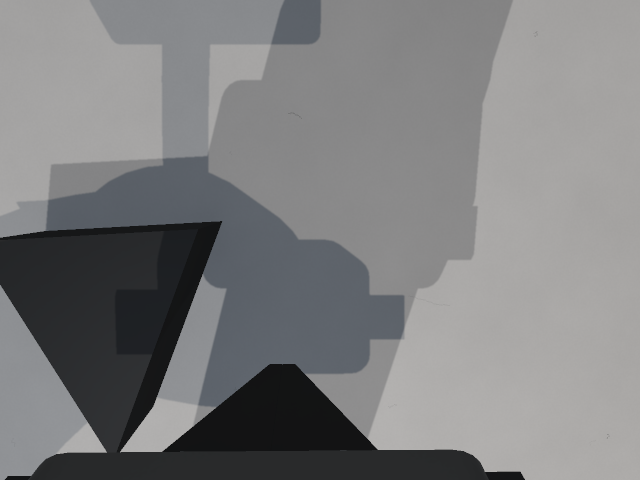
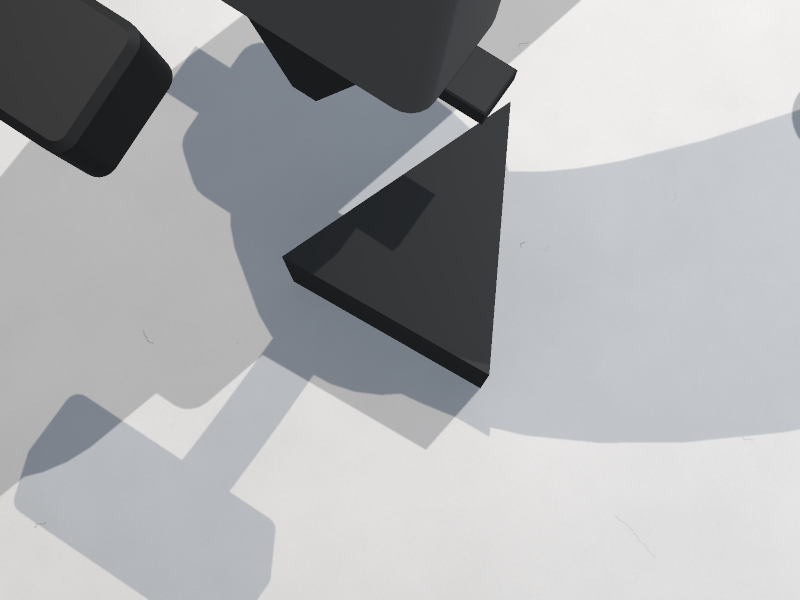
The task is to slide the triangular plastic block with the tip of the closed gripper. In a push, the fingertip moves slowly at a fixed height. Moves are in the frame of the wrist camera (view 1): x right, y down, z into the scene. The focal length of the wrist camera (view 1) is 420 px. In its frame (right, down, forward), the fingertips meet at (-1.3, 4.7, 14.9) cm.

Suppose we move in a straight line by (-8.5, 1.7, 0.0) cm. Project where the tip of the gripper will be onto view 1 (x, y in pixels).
(43, 420)

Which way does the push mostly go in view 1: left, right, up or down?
left

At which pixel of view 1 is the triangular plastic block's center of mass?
(120, 299)

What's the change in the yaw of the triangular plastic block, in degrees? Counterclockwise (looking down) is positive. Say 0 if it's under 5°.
-36
